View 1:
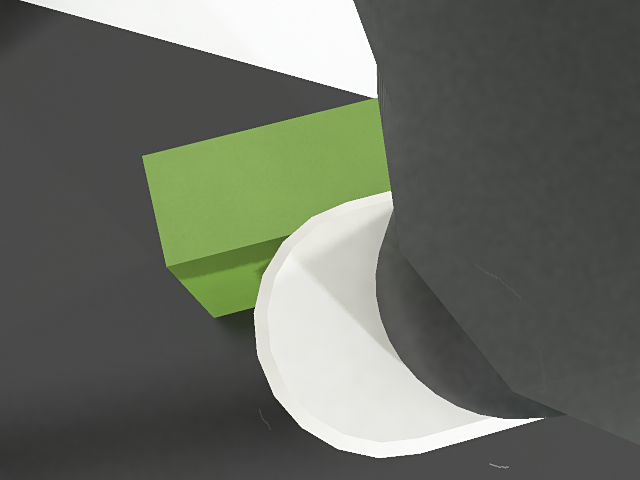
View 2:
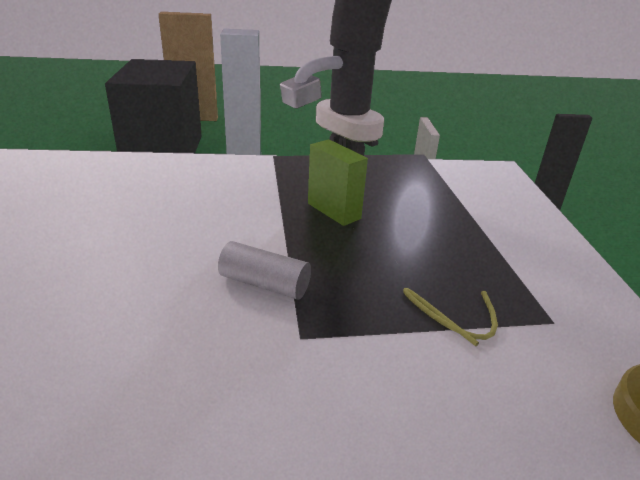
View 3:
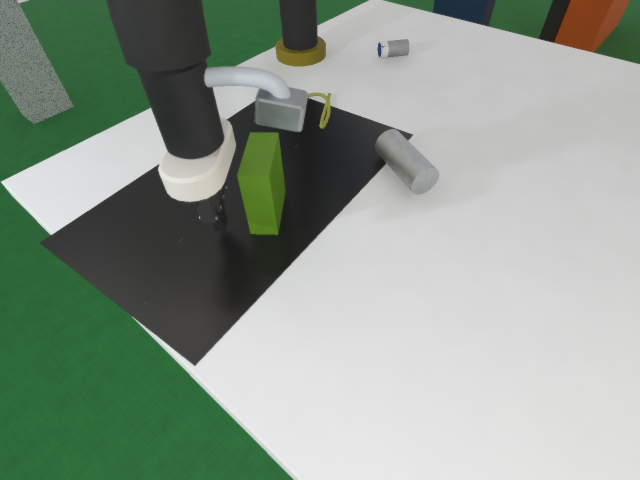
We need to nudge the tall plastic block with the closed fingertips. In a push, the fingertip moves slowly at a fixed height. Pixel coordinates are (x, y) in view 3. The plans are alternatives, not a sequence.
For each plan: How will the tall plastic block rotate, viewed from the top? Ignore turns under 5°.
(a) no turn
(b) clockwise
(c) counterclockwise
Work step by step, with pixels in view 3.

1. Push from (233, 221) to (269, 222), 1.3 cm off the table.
Center of mass: (264, 184)
Looking along the push, its line passes 2.9 cm right of the center of mass.
Pushing on the right turns it counterclockwise.
Answer: c

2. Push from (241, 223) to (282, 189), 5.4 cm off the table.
Center of mass: (264, 184)
Looking along the push, its line passes 3.2 cm right of the center of mass.
Pushing on the right turns it counterclockwise.
Answer: c

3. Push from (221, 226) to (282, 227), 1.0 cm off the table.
Center of mass: (264, 184)
Looking along the push, its line passes 3.3 cm right of the center of mass.
Pushing on the right turns it counterclockwise.
Answer: c
